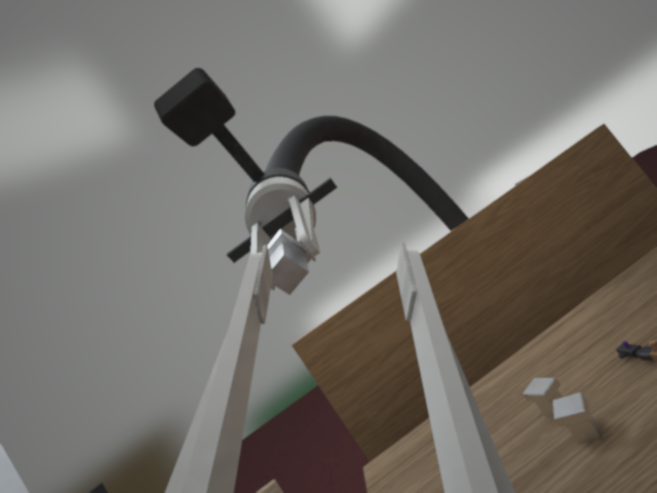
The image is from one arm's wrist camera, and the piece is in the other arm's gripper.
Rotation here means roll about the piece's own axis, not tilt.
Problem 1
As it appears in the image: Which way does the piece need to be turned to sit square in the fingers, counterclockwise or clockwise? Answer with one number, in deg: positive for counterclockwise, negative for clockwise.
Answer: -16
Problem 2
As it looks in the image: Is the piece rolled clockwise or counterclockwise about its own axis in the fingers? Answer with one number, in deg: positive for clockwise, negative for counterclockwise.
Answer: -16
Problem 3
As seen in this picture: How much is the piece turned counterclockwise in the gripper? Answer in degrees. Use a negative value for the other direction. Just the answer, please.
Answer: 16
